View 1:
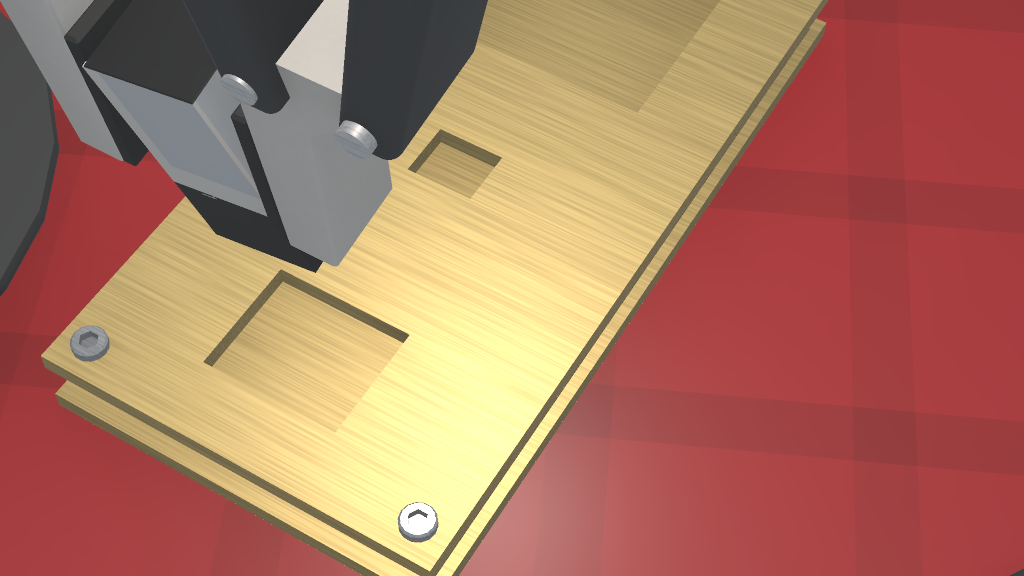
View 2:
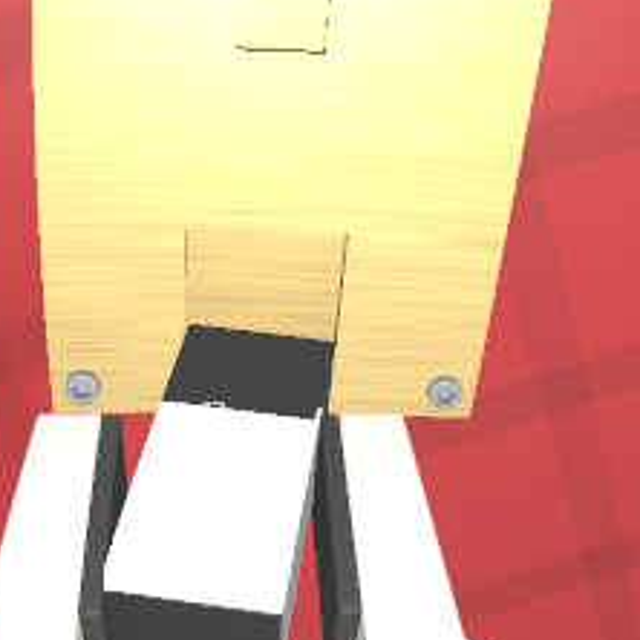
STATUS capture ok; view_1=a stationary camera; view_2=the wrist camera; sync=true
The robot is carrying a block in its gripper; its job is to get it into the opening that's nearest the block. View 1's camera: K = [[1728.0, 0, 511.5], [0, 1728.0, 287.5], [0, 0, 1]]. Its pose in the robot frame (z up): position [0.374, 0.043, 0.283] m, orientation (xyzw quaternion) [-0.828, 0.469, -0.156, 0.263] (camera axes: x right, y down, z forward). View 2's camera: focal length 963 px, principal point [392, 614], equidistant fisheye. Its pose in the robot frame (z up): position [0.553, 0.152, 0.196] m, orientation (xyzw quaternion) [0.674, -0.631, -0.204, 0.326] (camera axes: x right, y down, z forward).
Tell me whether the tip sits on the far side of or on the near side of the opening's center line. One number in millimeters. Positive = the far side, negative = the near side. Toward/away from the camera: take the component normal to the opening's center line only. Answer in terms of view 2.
-2.7
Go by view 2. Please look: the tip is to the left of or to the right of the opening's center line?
left
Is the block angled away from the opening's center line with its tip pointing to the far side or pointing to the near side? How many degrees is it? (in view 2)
near side, 12 deg
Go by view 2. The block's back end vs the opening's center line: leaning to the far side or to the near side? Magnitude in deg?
far side, 12 deg
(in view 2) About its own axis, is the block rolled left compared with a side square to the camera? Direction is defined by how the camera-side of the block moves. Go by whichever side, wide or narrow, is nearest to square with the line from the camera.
yes
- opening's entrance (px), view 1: [307, 348]
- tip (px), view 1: [292, 213]
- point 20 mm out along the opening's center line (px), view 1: [295, 273]
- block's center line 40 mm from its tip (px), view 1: [171, 44]
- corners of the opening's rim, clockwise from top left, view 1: [280, 269], [409, 334], [335, 432], [203, 362]
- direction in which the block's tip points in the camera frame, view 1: [0.27, 0.49, 0.83]
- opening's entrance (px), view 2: [263, 292]
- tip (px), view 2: [260, 374]
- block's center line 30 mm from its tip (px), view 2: [212, 556]
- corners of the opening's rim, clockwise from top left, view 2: [185, 230], [348, 234], [335, 352], [183, 349]
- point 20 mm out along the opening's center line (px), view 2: [266, 352]
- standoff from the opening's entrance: 30.7 mm
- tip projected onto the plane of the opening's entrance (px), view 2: [256, 277]
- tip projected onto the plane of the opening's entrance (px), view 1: [310, 333]
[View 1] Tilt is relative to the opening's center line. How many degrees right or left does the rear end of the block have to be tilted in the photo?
17° right.
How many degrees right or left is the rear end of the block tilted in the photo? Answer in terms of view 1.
17° left.
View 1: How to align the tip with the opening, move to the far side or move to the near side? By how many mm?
near side, 2.8 mm
